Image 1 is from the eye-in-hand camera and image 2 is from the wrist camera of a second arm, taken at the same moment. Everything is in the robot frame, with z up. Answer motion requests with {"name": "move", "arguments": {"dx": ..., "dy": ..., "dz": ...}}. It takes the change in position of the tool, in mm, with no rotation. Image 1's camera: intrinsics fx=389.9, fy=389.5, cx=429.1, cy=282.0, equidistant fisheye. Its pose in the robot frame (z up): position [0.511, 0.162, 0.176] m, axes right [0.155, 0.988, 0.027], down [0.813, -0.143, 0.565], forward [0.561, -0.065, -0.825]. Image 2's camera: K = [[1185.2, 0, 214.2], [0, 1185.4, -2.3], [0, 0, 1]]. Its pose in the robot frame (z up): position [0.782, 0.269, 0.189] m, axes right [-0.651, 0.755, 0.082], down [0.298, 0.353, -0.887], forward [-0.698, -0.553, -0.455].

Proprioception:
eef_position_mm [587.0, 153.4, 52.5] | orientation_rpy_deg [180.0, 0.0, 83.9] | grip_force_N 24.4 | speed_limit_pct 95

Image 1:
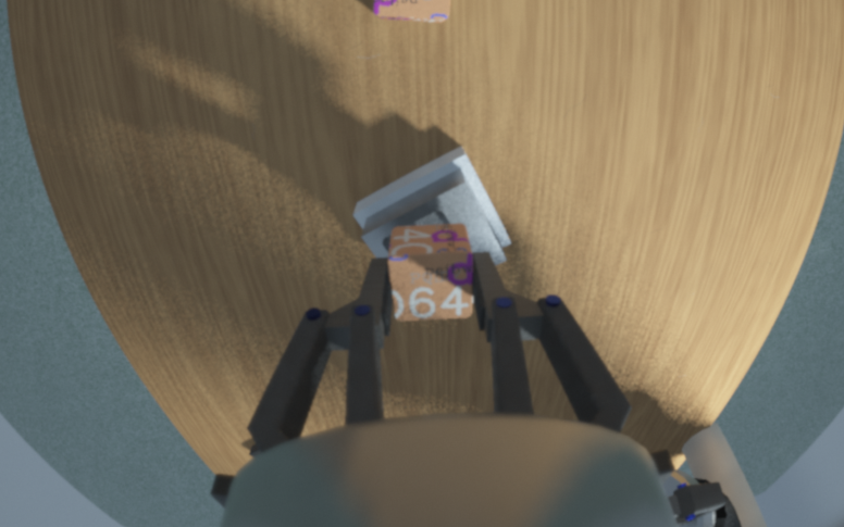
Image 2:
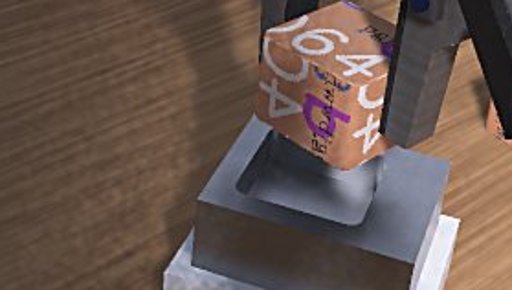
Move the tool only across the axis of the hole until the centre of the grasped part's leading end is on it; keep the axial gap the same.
{"name": "move", "arguments": {"dx": 4.6, "dy": -1.8, "dz": 0.0}}
